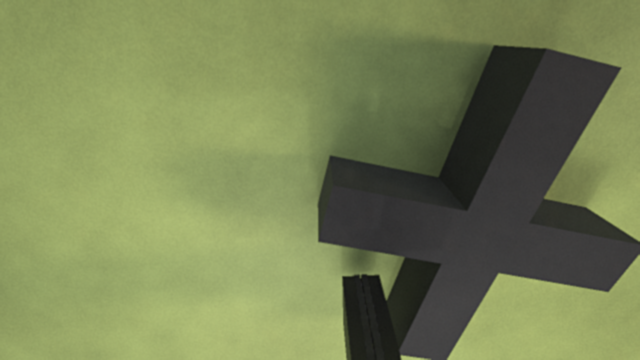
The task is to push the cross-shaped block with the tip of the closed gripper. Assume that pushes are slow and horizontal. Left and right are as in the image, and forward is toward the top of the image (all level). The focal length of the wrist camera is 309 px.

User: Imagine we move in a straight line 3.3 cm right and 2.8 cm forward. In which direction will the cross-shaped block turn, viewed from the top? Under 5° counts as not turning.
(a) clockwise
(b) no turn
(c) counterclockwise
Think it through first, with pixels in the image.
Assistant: The push goes from [360, 298] to [480, 224].
In the image, it goes mostly right.
The center of mass is at [466, 222]. Projected to the push's height, it's at [471, 228].
The push's line passes through the center of mass.
Pushing right, through the center of mass, slides it with almost no turn.
Answer: b

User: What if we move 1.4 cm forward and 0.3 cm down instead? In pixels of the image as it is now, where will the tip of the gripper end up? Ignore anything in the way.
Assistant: [361, 256]
